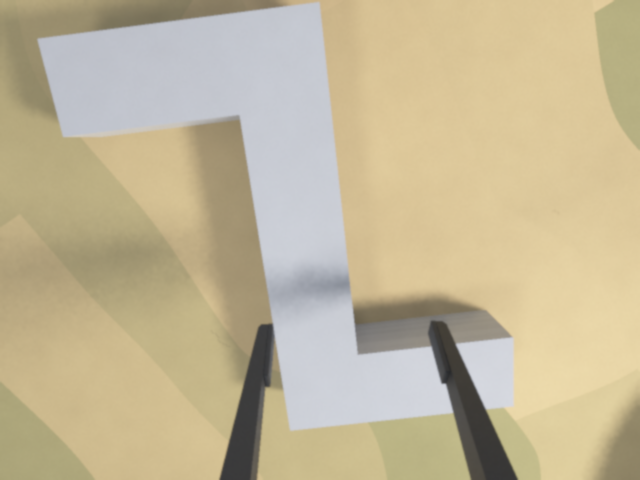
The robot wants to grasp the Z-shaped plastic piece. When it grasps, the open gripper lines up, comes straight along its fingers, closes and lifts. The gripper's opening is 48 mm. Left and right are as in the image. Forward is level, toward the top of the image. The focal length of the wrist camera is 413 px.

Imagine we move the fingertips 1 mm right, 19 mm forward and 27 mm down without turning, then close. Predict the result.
A finger hits the Z-shaped plastic piece on the way in.
